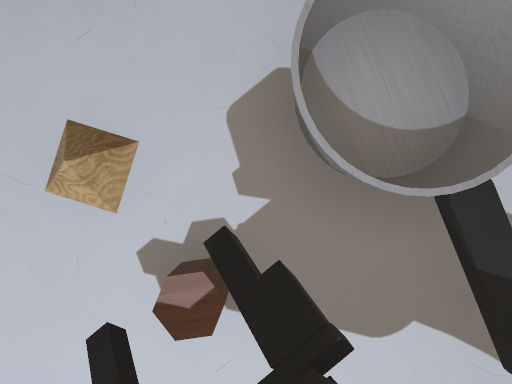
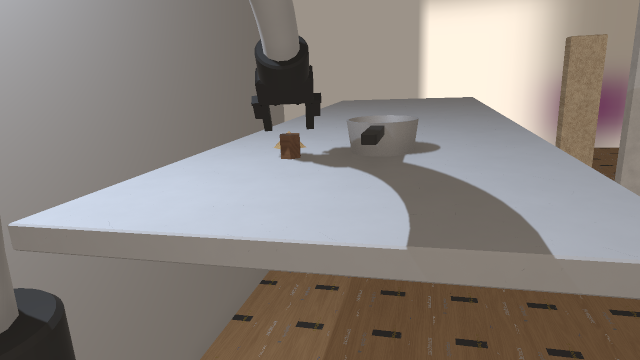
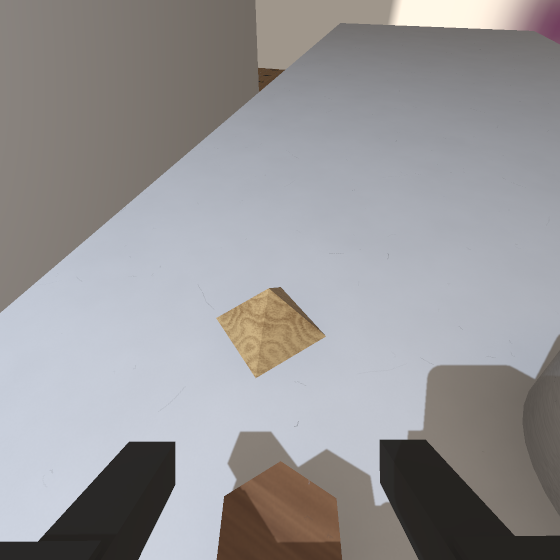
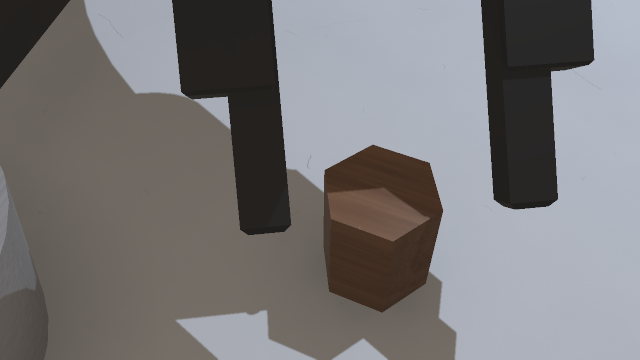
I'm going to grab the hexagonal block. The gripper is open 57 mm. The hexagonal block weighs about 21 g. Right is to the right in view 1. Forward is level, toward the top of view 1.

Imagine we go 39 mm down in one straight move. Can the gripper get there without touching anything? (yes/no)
yes
